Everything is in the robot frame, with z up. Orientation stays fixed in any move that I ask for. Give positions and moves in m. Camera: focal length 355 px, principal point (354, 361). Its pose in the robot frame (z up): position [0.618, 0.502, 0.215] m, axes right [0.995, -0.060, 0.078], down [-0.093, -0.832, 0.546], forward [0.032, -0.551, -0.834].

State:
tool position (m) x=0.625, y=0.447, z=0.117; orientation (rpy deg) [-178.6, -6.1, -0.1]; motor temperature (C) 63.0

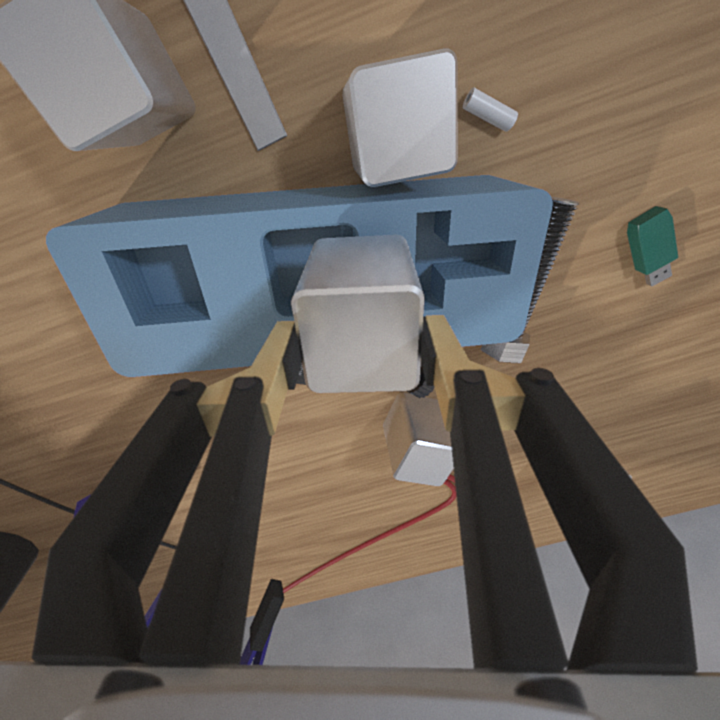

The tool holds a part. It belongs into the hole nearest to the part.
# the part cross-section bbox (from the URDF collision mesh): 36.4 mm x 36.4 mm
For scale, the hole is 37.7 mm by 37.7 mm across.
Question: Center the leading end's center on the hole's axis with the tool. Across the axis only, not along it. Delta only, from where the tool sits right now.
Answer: x=-0.019, y=0.002, z=0.000
